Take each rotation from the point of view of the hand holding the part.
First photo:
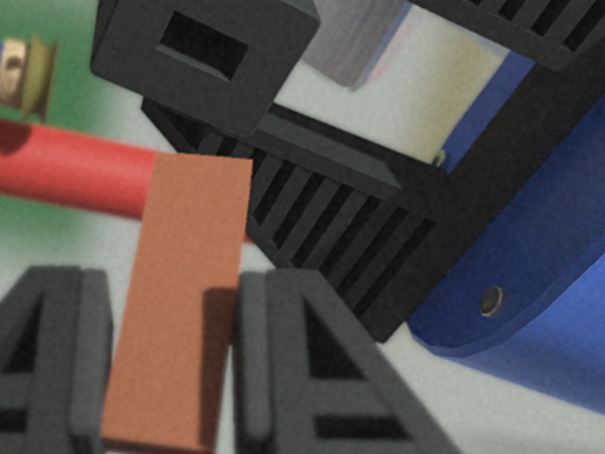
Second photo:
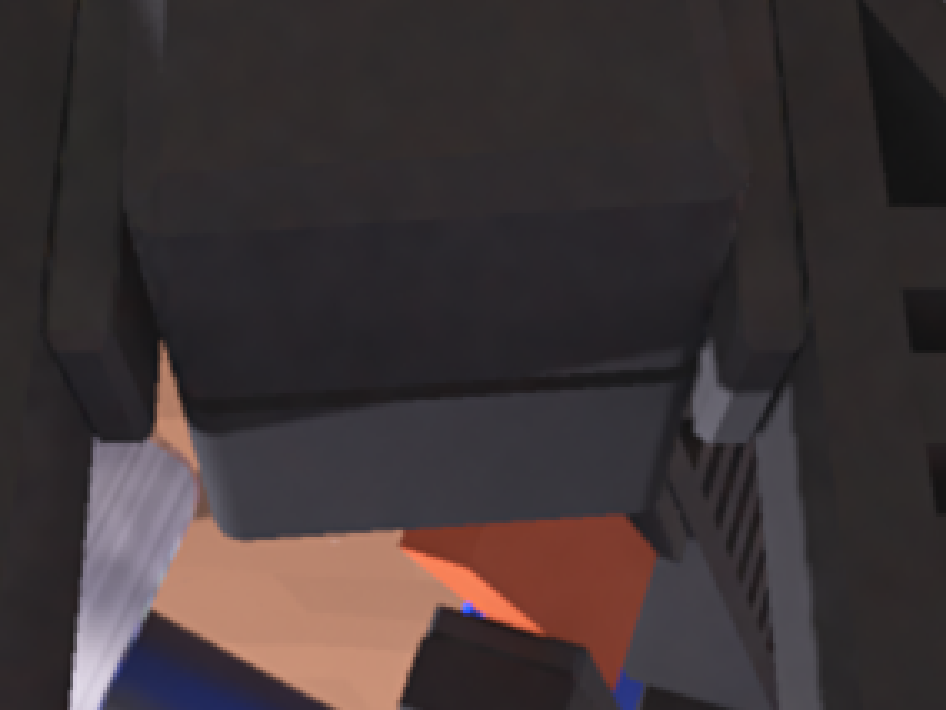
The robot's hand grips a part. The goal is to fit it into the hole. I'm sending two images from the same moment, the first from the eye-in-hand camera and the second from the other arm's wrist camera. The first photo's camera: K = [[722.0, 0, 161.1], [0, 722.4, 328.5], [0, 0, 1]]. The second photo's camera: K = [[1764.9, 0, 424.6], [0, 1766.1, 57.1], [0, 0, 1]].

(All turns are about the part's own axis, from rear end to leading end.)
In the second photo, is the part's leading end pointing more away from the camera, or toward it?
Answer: Toward
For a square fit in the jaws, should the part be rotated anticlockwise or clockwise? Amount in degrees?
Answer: Clockwise, 3°
